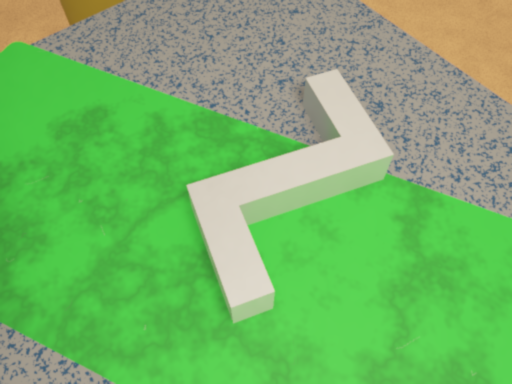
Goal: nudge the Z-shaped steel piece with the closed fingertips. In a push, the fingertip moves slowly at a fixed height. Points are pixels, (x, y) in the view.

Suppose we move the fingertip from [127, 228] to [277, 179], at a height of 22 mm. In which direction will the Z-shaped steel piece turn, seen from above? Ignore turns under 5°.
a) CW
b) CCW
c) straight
c
